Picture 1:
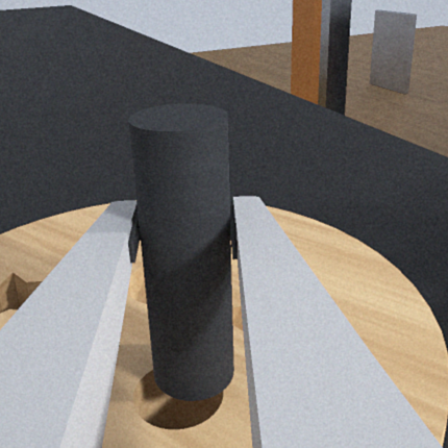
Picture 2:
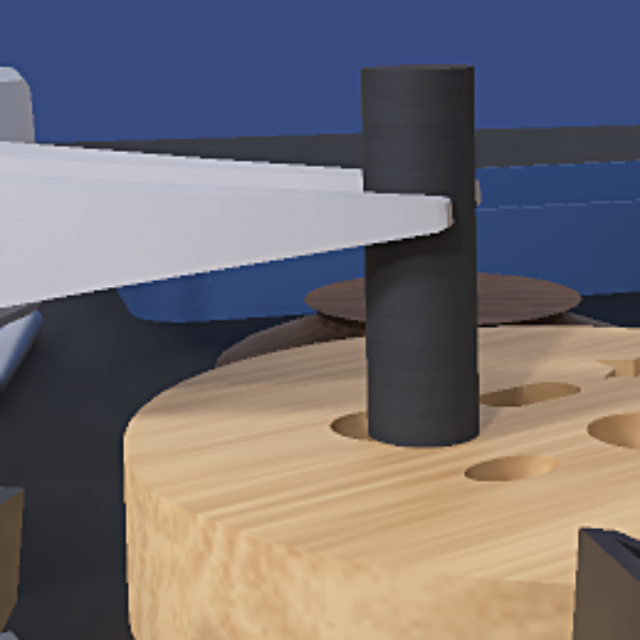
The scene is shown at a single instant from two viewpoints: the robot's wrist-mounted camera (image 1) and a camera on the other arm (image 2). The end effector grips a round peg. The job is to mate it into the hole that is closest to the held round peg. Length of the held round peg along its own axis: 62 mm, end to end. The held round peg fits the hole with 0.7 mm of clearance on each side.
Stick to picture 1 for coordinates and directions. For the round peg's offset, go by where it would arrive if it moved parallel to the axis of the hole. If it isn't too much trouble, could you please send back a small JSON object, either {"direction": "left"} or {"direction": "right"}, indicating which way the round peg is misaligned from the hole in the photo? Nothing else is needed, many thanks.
{"direction": "right"}
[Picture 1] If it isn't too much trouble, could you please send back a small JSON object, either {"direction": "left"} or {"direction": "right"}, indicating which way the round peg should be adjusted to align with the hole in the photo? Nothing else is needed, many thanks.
{"direction": "left"}
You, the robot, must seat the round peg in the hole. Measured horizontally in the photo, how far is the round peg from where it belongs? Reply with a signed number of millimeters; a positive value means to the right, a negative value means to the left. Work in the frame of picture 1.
+4.0 mm
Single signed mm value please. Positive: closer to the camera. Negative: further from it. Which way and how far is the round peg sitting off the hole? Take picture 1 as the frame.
-6.6
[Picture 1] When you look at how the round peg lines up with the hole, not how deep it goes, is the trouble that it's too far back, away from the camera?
Yes
